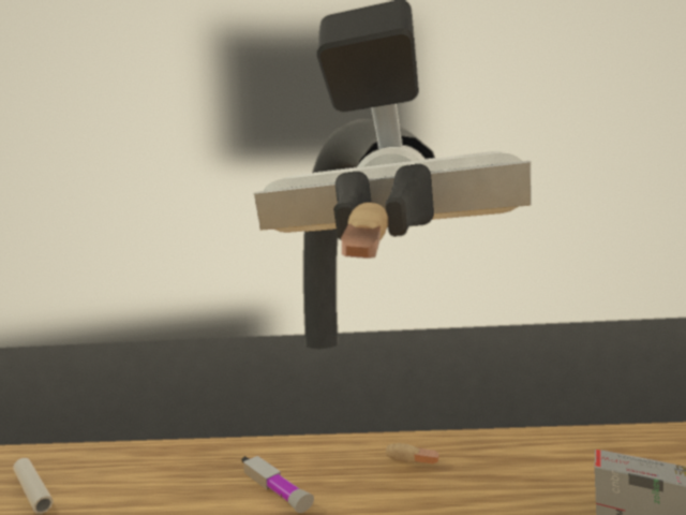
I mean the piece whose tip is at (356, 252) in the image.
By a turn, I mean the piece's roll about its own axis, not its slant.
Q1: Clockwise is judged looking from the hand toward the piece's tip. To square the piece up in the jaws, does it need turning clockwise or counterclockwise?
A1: clockwise
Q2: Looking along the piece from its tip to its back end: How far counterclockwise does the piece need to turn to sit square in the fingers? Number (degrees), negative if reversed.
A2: 10
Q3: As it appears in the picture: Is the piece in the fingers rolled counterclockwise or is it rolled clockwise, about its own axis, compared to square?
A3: clockwise
